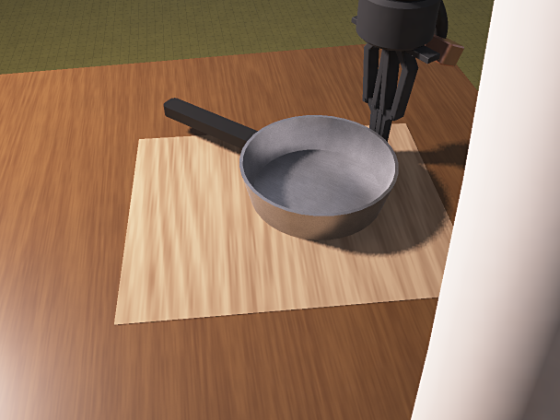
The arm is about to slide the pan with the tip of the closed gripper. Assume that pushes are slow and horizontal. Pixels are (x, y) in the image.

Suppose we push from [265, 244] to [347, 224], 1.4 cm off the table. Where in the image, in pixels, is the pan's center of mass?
[310, 178]

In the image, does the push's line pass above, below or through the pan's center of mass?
Below it

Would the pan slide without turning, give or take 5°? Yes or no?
No
